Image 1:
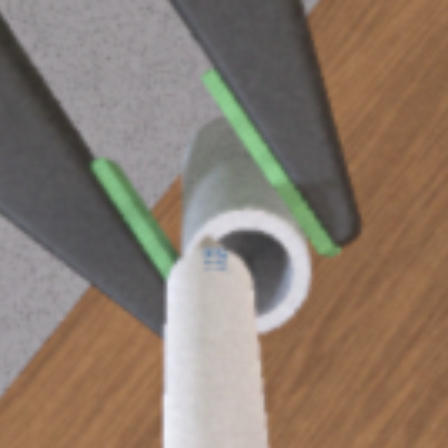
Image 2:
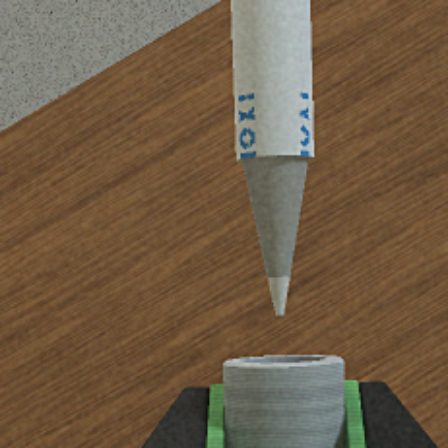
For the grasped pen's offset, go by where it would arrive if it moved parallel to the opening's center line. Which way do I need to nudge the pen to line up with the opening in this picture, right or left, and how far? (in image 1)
Right, 5 mm
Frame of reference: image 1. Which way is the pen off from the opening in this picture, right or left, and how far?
Left, 5 mm
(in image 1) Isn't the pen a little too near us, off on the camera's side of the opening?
Yes
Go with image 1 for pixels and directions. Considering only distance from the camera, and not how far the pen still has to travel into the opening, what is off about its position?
It is too close to the camera
